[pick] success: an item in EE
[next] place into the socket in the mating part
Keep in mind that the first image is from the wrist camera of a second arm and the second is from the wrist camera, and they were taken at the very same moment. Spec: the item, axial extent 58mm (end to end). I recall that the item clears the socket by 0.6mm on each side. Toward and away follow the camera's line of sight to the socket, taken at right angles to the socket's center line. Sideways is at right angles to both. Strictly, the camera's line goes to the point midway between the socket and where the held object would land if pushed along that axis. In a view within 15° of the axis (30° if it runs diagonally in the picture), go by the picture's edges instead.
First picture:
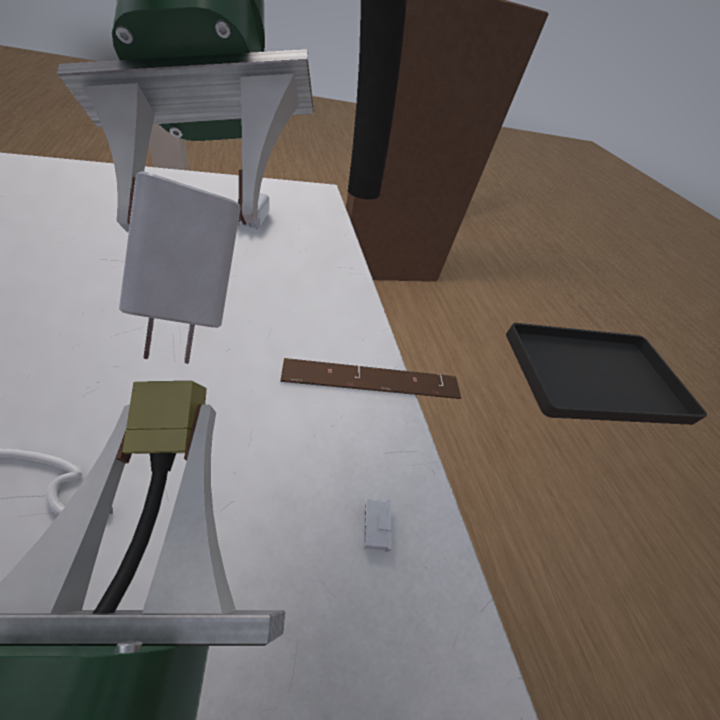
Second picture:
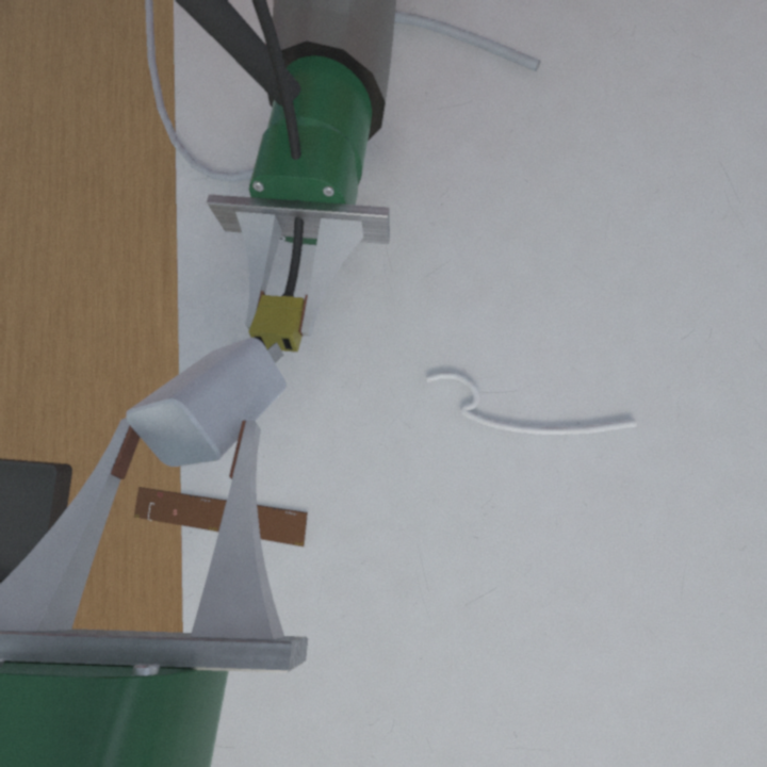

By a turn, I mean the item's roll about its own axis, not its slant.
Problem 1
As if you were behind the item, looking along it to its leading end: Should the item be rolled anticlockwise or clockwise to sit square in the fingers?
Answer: Clockwise
